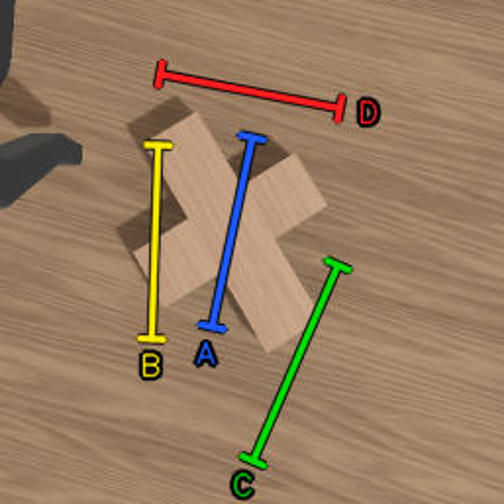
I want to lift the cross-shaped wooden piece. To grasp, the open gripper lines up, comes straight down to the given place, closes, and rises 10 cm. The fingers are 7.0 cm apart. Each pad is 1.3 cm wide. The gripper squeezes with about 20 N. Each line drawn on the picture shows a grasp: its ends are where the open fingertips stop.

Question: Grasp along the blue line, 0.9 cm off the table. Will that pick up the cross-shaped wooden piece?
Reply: Yes
